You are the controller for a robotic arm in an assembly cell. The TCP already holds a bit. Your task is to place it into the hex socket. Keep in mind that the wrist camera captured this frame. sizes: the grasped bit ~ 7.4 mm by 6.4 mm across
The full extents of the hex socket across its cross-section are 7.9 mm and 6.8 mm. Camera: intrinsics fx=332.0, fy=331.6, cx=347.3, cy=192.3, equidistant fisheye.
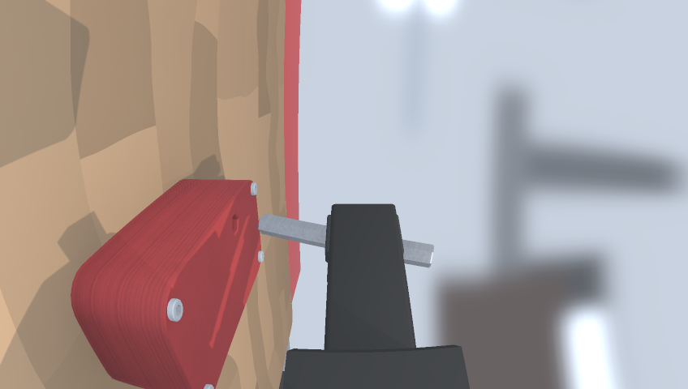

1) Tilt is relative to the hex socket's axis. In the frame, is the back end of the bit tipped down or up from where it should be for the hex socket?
down
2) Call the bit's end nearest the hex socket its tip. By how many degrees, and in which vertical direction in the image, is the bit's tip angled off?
9° up
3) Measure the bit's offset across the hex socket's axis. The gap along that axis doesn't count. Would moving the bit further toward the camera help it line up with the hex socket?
No
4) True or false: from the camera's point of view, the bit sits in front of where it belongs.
True
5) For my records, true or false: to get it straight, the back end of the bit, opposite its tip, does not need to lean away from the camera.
False
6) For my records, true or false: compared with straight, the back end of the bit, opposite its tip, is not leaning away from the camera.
True
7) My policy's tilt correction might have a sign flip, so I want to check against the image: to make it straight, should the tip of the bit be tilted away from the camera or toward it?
The tip should be tilted toward the camera.
